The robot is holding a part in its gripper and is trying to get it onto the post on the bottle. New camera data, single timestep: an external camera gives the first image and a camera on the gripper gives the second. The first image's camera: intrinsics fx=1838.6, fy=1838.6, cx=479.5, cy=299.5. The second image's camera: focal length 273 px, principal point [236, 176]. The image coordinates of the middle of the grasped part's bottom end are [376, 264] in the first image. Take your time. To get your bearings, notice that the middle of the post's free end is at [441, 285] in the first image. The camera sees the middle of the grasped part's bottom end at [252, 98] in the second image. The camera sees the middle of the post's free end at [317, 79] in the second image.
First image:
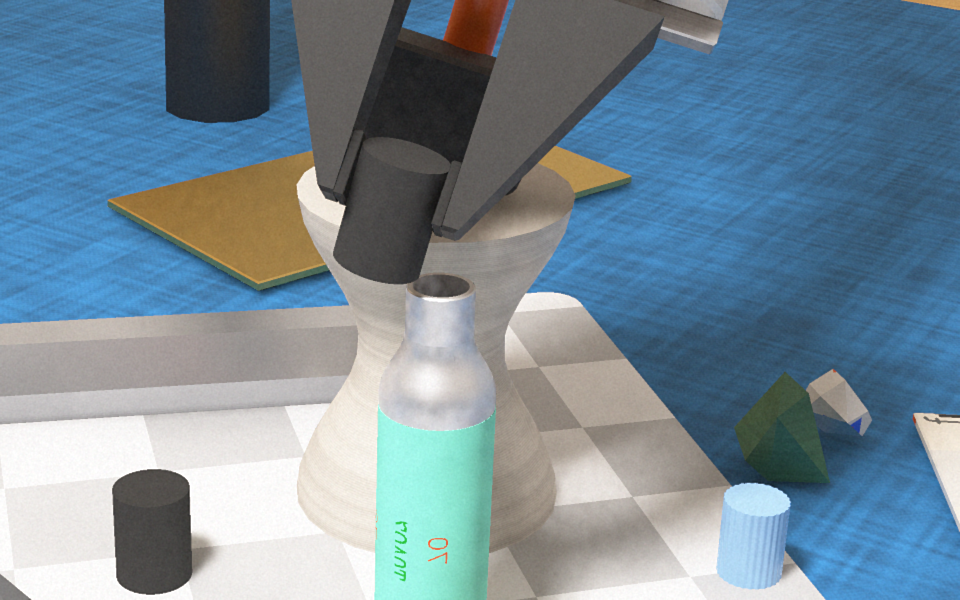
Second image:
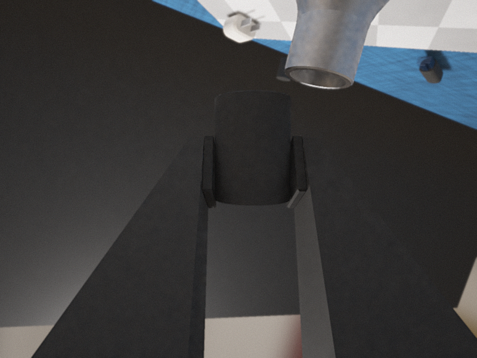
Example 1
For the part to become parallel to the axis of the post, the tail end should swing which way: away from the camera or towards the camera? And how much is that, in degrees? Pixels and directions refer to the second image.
away, 2°
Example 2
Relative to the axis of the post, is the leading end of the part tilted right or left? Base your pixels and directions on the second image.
left
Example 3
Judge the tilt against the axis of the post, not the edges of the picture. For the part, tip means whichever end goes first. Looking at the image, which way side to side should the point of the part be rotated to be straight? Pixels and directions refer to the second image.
Right
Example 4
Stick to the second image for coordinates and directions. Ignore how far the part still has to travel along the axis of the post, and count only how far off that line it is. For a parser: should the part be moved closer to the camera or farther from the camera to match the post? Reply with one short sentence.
It should be moved closer to the camera.
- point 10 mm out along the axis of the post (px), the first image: [442, 245]
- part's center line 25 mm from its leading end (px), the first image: [404, 163]
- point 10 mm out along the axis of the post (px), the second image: [306, 120]
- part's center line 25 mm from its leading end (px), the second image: [252, 191]
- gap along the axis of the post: 6.8 mm
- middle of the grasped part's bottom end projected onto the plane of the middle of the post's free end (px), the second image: [258, 72]
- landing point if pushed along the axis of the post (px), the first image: [375, 292]
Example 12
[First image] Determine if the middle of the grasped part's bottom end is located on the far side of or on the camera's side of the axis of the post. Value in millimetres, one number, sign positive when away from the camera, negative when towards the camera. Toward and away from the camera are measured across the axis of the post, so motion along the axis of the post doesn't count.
-4.8
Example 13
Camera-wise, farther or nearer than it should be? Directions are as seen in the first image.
Nearer
